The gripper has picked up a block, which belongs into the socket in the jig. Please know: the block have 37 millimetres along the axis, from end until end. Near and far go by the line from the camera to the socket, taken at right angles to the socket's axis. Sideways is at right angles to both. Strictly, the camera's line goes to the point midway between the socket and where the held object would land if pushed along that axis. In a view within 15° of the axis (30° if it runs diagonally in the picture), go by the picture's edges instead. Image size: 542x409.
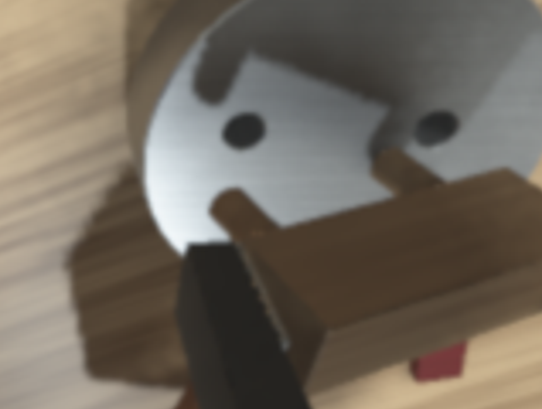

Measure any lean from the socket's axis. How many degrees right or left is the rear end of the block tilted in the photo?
12° right.
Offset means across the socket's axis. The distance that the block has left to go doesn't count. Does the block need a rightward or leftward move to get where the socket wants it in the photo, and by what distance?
Rightward, 11 mm
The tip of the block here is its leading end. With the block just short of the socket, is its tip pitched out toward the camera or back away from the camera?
Out toward the camera
